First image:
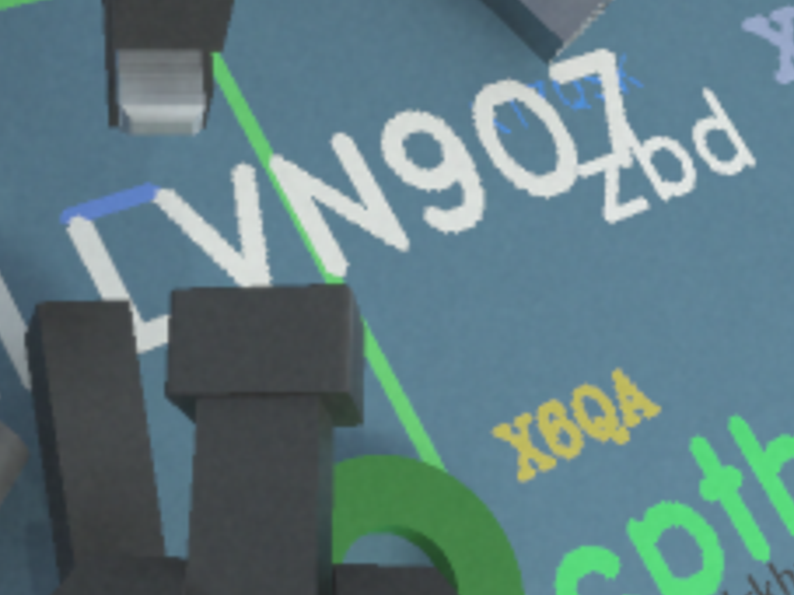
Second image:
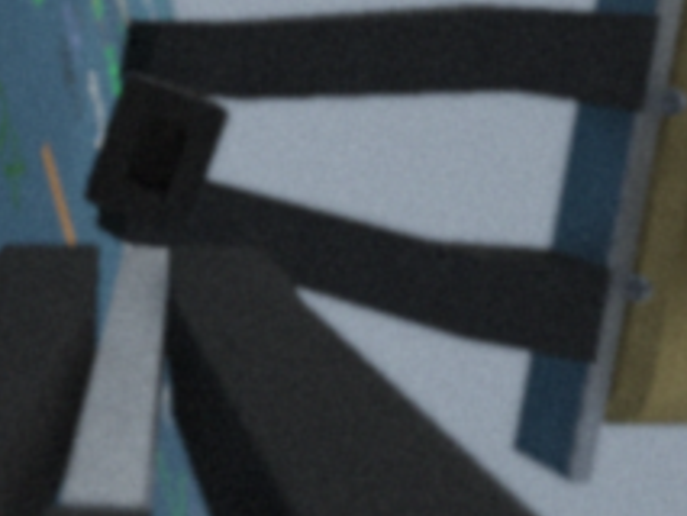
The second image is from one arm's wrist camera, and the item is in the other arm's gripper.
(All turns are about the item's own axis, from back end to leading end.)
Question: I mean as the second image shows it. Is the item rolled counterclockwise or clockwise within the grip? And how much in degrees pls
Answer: Clockwise, 11°
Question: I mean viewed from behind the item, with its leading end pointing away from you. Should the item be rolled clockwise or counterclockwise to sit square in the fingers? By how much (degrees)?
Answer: Clockwise, 11°
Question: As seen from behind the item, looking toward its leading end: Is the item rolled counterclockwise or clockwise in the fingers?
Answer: Counterclockwise
